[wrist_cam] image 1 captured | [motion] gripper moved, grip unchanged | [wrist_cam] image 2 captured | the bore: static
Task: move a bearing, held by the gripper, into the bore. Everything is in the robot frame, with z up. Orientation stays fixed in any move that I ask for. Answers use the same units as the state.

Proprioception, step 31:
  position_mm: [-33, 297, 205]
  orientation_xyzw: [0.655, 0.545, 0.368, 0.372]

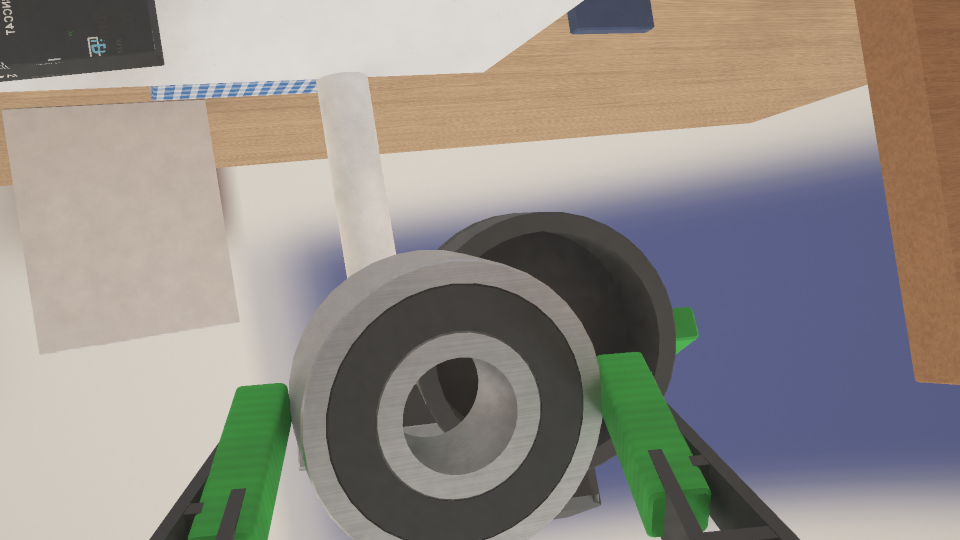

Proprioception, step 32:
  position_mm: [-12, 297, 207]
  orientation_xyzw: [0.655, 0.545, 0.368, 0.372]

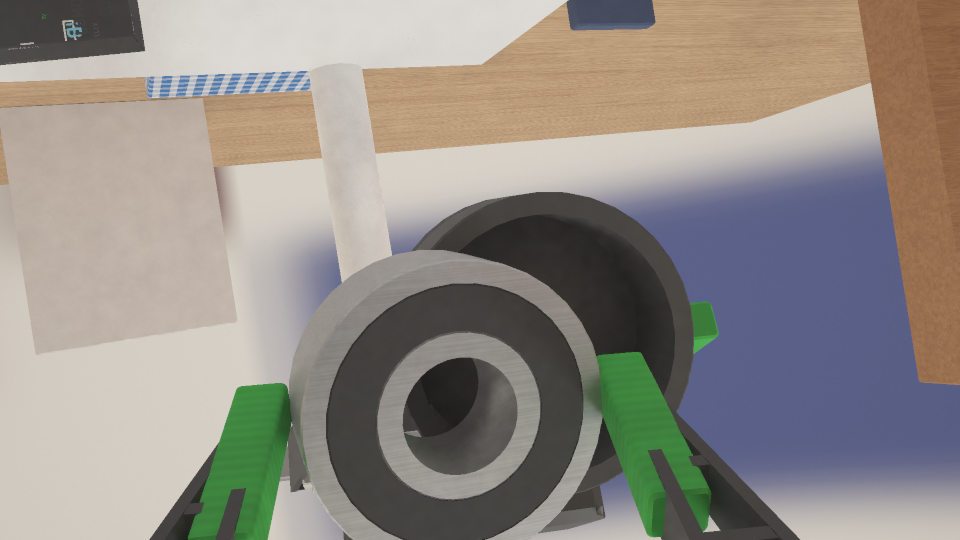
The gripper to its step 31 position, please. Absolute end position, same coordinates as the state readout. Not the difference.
[-33, 297, 205]
